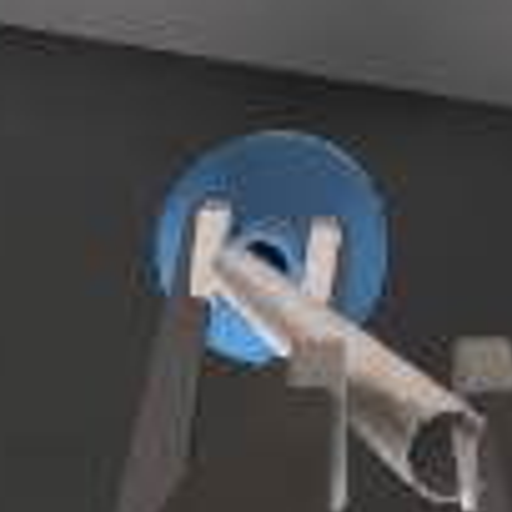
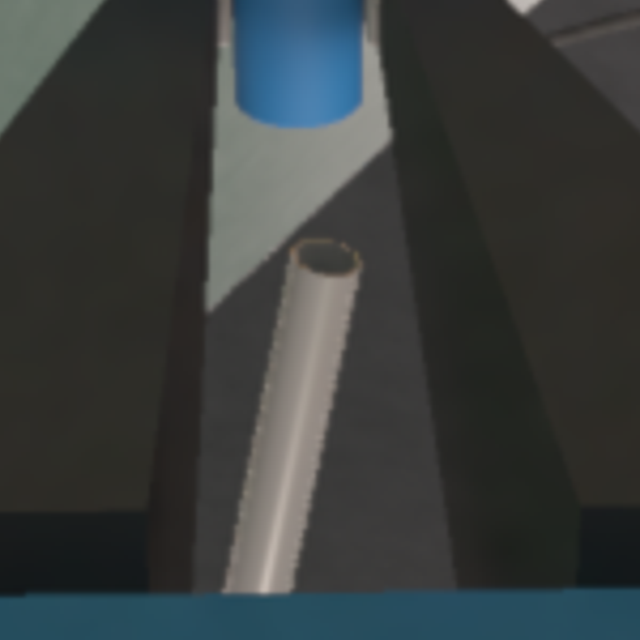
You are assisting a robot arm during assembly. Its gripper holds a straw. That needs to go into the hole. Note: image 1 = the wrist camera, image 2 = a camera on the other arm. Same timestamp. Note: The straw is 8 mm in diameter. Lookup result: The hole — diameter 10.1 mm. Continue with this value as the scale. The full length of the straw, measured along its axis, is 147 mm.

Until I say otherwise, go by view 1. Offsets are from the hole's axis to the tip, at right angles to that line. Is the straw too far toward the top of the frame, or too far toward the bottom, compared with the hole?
Too far toward the top
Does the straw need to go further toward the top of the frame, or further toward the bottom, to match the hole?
Further toward the bottom
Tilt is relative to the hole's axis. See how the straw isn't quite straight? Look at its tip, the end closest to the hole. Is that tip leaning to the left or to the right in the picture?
Left
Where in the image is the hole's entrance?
[259, 271]
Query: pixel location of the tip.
[235, 271]
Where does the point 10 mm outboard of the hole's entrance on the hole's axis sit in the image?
[256, 277]
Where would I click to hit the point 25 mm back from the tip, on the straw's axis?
[255, 288]
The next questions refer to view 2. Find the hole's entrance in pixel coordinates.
[298, 100]
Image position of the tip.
[326, 257]
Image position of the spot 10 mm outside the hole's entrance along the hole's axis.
[299, 181]
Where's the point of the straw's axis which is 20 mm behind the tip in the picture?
[296, 402]
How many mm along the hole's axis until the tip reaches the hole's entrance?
20.7 mm
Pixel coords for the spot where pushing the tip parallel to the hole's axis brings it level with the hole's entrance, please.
[324, 93]
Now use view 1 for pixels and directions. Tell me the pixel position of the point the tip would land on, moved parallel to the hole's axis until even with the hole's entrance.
[243, 260]
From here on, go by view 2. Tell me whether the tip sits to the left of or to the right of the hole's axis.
Right
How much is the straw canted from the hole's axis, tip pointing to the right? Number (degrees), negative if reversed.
11
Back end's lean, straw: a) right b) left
b
